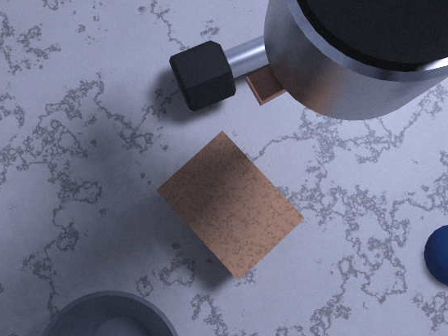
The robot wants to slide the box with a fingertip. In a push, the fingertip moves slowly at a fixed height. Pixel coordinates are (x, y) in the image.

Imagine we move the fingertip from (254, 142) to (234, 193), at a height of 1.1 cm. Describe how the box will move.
It slides along with almost no turn.
